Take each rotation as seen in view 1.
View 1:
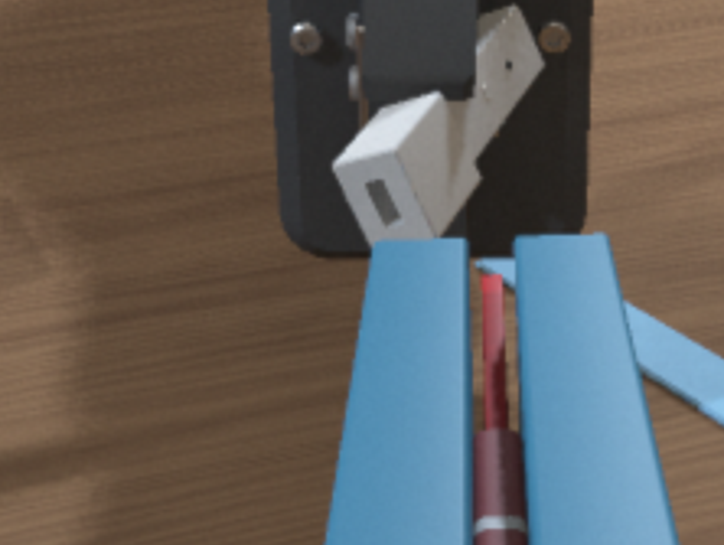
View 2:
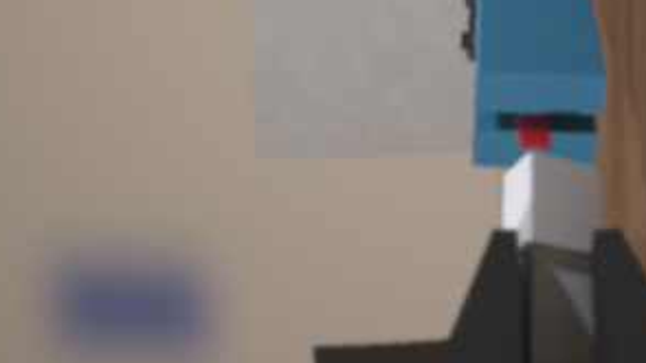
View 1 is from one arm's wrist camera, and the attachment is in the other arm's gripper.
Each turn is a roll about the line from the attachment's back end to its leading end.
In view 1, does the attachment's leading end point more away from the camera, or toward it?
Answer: toward
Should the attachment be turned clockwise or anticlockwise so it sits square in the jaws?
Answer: clockwise
